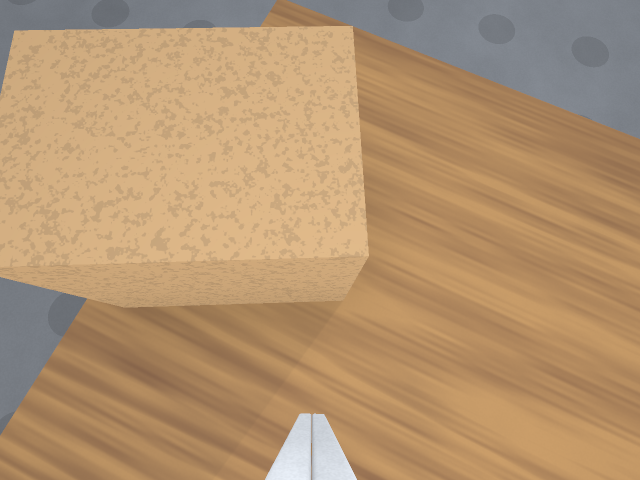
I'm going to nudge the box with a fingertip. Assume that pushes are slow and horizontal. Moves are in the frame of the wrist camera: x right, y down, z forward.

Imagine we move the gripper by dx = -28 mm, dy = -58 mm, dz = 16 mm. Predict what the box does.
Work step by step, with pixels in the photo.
The push goes from (311, 424) to (238, 248).
In the photo, it goes mostly up.
The center of mass is at (215, 195). Projected to the push's height, it's at (217, 199).
The push's line passes through the center of mass.
Pushing up, through the center of mass, slides it with almost no turn.
Answer: It slides along with almost no turn.
